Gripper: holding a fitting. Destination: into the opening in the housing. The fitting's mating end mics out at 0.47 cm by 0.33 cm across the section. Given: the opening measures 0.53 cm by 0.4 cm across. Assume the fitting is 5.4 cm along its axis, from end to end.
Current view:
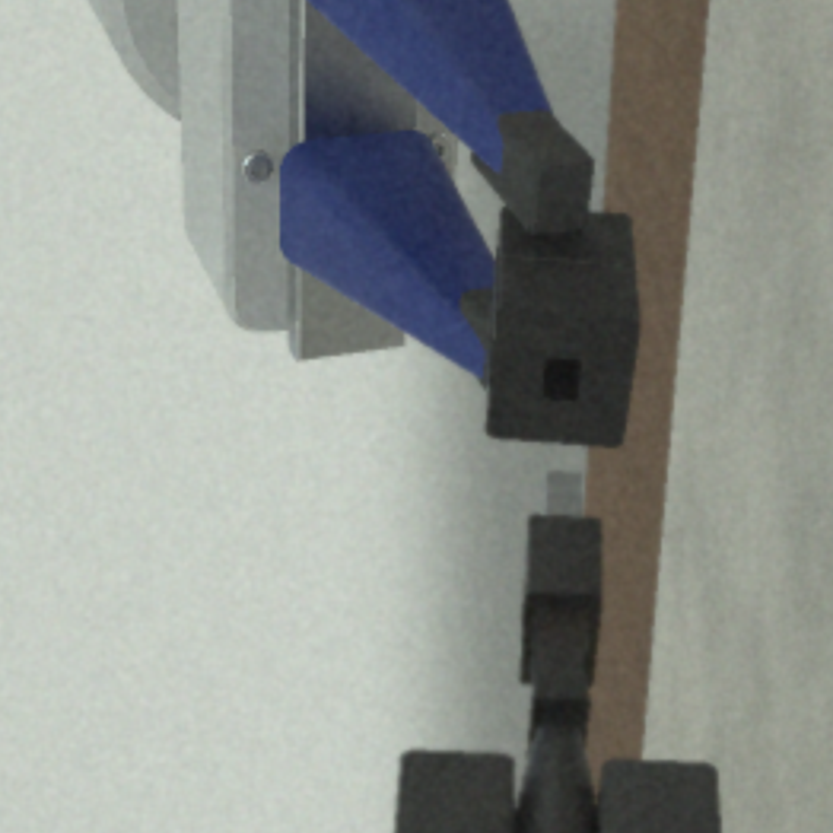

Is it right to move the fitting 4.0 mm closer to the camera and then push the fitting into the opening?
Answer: Not yet. That move goes the wrong way. Tilt the fitting's rear end 8.5 degrees closer to the camera, pivoting on its leading end. Roll it 2.4 degrees clockwise, as seen from its rear end. Shift the fitting 4.0 mm farther from the camera. Then push it straight in.
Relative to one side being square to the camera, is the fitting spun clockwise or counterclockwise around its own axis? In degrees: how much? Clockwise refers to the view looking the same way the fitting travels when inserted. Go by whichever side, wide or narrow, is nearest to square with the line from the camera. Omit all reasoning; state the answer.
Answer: clockwise, 2.6 degrees
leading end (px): [563, 488]
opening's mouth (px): [561, 379]
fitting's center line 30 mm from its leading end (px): [557, 739]
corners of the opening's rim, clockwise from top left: [545, 357], [582, 360], [577, 401], [541, 398]
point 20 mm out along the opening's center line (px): [563, 488]
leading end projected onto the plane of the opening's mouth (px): [560, 348]
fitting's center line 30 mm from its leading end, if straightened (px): [566, 703]
